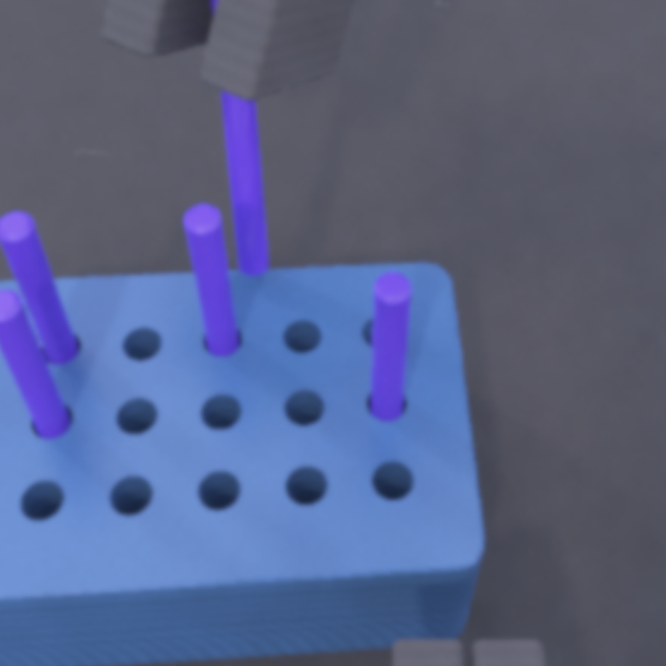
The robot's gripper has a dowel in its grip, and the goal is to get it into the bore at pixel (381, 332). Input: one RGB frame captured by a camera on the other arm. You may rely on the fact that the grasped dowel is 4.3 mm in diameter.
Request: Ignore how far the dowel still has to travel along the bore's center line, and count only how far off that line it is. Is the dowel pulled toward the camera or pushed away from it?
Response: pushed
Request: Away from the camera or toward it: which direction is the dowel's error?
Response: Away from the camera.
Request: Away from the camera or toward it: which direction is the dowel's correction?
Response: Toward the camera.
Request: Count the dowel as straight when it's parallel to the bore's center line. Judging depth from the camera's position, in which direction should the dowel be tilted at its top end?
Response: Toward the camera's position
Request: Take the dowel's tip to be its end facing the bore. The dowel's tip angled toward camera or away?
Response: toward
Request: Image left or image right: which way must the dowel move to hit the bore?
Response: Image right
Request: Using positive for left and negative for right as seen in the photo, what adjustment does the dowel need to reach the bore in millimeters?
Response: -17.7 mm
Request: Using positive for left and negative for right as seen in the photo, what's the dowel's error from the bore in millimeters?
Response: +17.7 mm
